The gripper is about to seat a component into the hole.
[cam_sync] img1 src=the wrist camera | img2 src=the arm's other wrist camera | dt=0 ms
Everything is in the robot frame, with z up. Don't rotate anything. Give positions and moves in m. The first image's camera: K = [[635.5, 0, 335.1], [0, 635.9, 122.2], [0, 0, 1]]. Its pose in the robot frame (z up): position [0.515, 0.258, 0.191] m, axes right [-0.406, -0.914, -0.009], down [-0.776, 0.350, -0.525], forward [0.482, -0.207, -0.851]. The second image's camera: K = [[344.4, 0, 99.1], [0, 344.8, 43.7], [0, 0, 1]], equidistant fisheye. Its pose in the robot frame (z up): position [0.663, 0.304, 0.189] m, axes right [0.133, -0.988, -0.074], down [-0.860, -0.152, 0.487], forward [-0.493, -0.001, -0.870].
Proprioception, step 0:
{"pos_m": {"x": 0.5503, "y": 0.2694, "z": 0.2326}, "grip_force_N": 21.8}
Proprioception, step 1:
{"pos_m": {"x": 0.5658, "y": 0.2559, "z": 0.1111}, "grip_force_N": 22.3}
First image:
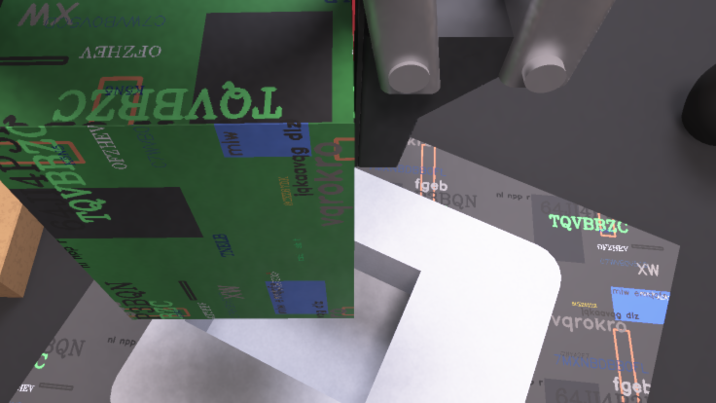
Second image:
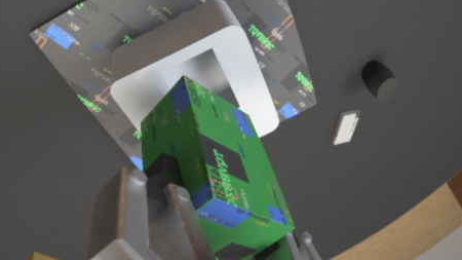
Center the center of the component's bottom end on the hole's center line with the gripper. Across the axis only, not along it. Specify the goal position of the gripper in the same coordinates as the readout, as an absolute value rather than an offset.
{"x": 0.5598, "y": 0.2480, "z": 0.1111}
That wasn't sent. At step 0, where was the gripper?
{"x": 0.5503, "y": 0.2694, "z": 0.2326}
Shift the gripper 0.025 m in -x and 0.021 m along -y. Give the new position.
{"x": 0.5408, "y": 0.2349, "z": 0.1111}
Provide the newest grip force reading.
22.3 N
